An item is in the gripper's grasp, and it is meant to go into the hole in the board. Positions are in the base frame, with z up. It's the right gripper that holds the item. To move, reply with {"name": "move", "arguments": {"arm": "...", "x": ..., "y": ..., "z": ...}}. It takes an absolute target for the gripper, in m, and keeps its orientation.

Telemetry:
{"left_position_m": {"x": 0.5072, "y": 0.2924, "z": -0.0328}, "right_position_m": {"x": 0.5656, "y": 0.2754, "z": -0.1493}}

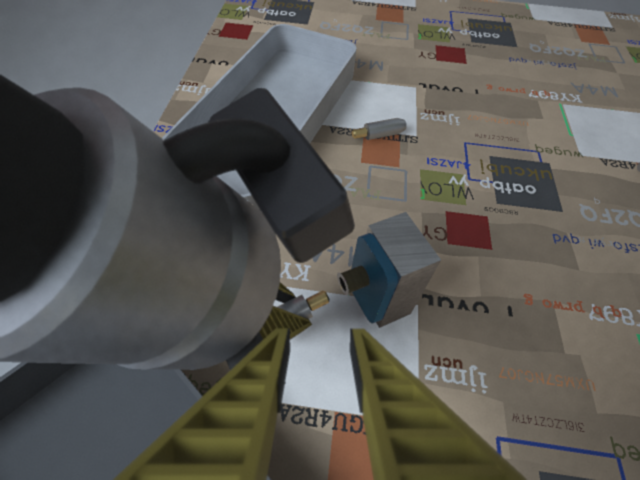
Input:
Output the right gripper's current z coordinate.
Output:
-0.1493 m
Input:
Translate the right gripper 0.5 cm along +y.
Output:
{"name": "move", "arguments": {"arm": "right", "x": 0.5656, "y": 0.2804, "z": -0.1493}}
